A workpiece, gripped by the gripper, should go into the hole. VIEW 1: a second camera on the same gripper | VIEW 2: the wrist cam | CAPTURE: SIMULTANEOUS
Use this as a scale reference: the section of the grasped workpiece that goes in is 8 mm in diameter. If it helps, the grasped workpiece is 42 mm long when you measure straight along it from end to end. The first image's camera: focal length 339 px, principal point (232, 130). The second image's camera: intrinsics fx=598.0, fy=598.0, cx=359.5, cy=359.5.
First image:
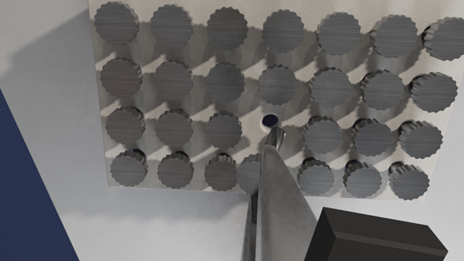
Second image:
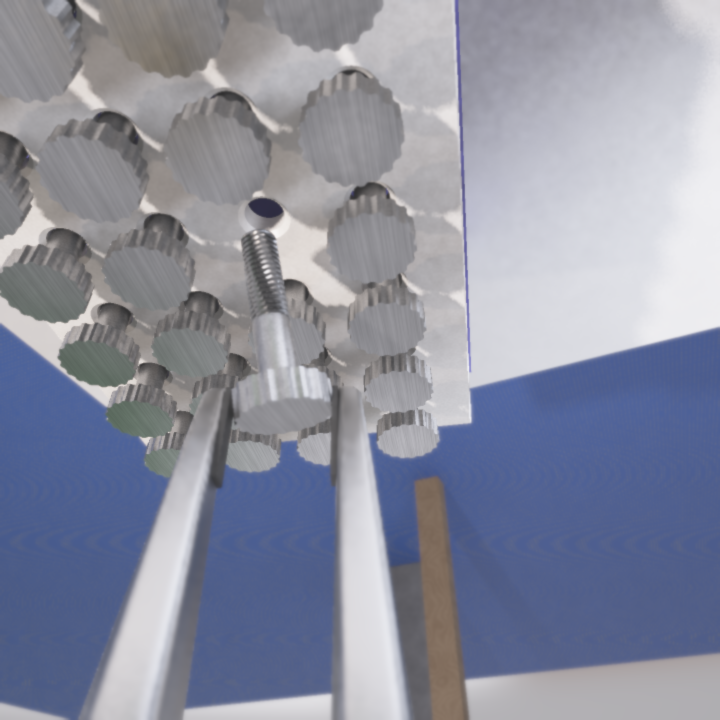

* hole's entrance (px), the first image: (270, 123)
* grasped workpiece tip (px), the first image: (278, 132)
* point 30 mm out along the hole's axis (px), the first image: (275, 146)
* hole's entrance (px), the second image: (264, 218)
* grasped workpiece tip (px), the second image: (258, 239)
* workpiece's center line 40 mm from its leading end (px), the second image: (284, 408)
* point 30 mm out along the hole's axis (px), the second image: (250, 308)
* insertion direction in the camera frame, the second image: [-0.01, -0.76, 0.65]
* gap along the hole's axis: 0.012 m
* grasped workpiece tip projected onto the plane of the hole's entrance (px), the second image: (263, 207)
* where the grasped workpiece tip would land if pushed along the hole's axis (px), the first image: (275, 124)
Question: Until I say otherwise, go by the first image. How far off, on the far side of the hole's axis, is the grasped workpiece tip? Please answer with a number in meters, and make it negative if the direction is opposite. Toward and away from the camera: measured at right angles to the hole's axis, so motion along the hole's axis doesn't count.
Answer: 0.002
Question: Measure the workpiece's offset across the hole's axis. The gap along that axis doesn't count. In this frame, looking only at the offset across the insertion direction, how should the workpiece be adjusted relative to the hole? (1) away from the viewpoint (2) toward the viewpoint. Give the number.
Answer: 2
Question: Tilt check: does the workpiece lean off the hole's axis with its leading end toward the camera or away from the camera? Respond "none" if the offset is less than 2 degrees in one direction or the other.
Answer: toward
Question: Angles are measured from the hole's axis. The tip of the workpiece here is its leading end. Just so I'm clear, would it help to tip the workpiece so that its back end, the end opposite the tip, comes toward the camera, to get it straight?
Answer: Yes
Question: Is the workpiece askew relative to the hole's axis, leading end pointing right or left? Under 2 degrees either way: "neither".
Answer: right
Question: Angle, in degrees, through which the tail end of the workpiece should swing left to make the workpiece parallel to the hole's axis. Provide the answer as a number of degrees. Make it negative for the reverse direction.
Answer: -19
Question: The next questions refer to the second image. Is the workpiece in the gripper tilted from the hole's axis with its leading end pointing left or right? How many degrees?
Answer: left, 14 degrees
